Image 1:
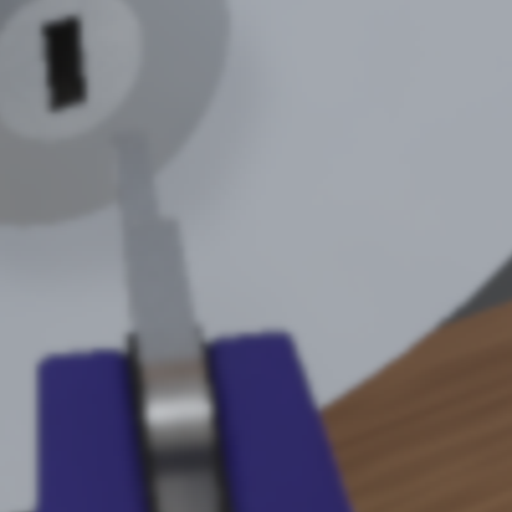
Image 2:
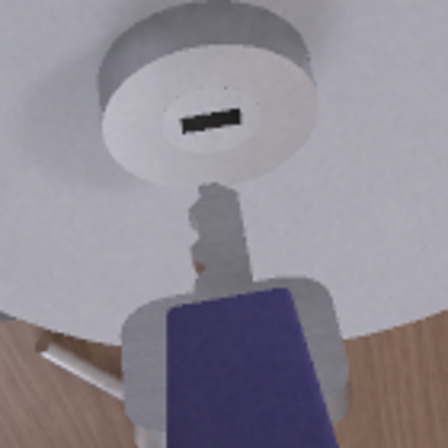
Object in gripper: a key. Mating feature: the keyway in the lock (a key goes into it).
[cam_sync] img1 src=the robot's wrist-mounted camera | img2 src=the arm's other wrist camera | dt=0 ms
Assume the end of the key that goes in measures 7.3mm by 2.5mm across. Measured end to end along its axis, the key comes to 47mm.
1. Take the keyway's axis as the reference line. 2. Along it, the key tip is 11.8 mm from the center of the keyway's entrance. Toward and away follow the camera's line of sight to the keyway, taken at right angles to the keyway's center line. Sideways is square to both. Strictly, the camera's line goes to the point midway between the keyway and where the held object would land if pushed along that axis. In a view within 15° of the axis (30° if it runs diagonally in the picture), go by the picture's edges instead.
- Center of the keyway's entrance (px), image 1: [64, 63]
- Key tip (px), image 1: [129, 152]
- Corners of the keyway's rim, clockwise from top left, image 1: [40, 23], [79, 12], [87, 102], [49, 113]
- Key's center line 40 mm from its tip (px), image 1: [180, 487]
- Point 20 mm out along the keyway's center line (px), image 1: [177, 182]
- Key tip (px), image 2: [208, 192]
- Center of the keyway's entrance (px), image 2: [211, 120]
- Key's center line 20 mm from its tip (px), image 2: [221, 281]
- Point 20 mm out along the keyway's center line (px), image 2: [231, 242]
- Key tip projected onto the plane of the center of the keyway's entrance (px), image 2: [197, 122]
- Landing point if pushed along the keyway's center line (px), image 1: [65, 84]
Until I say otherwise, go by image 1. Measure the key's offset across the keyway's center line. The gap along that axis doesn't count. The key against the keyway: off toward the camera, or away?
away
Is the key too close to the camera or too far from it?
Too far
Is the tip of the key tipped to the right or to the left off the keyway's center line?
Right
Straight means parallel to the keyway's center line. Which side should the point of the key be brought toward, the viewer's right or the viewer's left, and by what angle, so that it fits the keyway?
The viewer's left, 17°
